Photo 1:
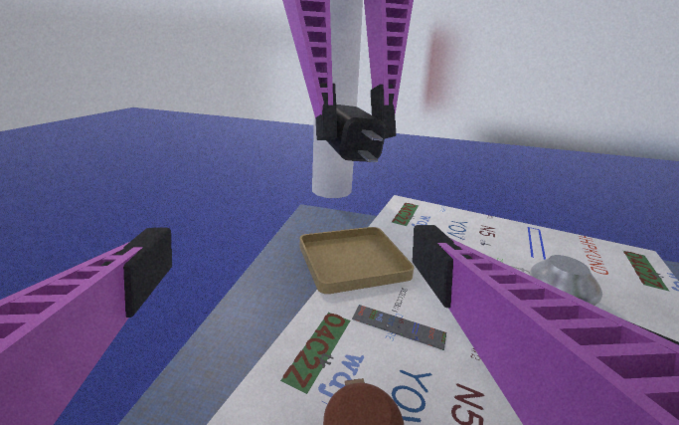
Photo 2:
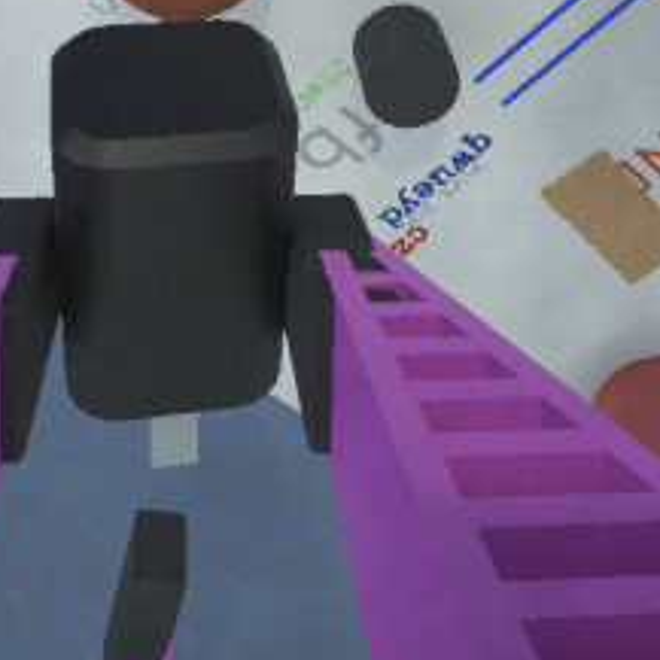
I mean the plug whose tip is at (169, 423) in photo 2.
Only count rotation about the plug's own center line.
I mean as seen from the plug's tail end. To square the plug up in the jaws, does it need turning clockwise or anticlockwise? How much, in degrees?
6 deg clockwise

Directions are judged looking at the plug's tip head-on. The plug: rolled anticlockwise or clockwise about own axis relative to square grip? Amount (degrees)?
6 deg clockwise

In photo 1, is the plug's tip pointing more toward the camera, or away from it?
toward

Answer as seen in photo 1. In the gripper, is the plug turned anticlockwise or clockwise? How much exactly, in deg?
6 deg clockwise
